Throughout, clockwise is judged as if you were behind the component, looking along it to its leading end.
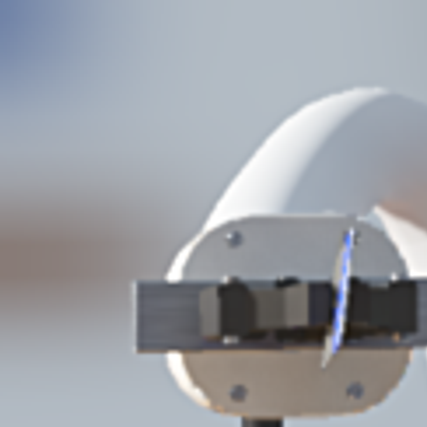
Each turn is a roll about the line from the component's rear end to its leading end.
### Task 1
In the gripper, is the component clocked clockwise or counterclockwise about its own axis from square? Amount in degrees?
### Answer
Counterclockwise, 10°

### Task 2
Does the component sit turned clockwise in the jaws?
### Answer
No
